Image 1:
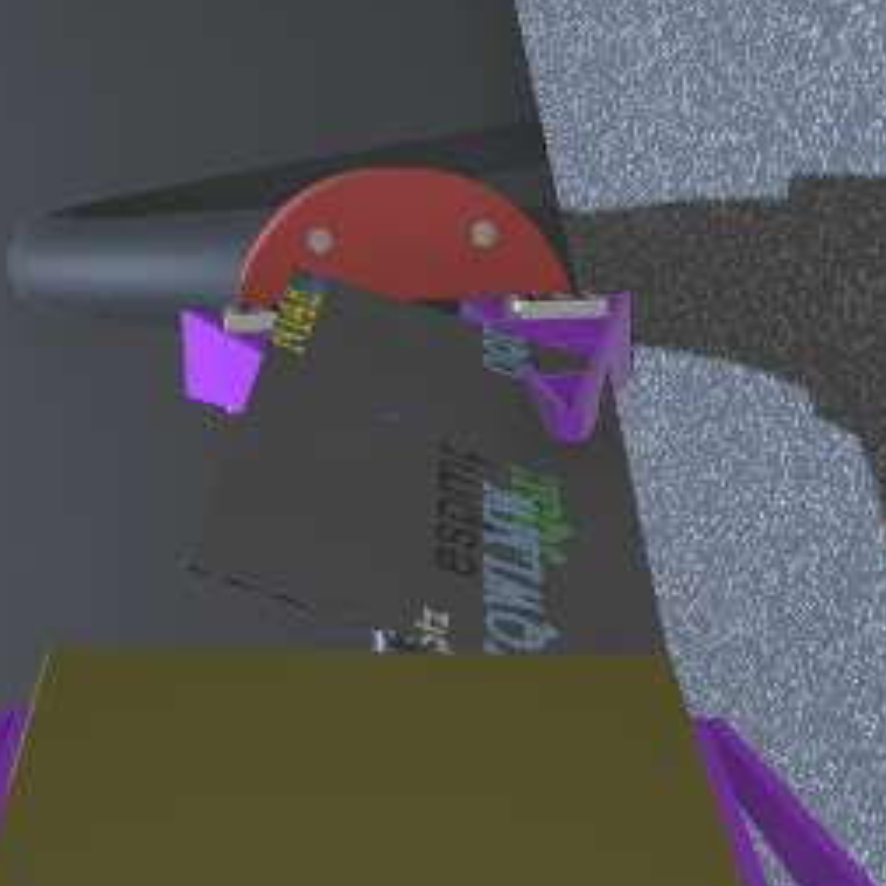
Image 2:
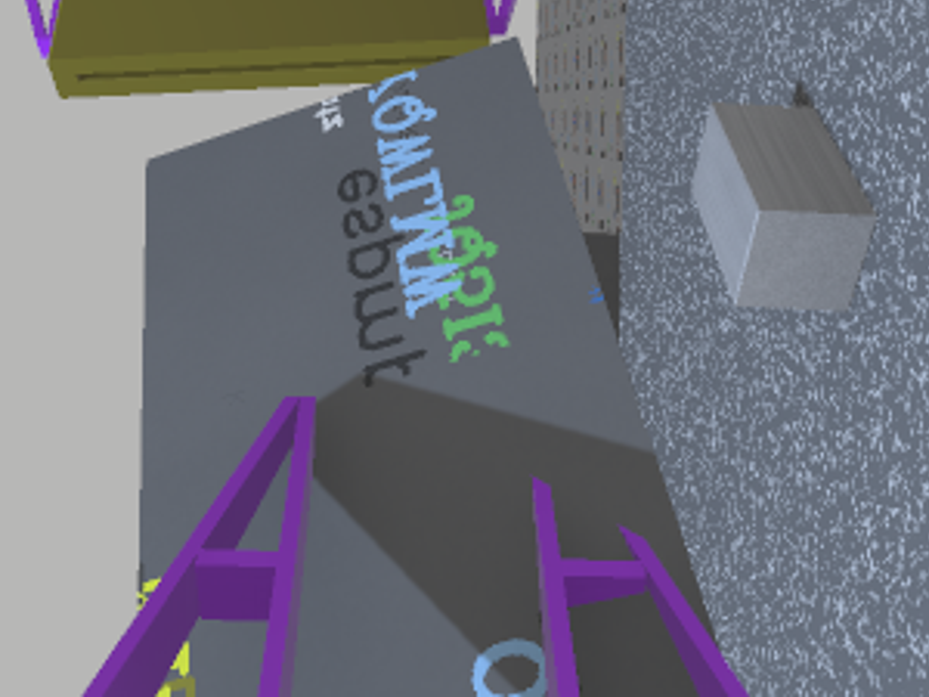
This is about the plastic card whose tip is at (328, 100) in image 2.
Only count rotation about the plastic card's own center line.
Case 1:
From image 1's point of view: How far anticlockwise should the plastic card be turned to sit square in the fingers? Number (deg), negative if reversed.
+17
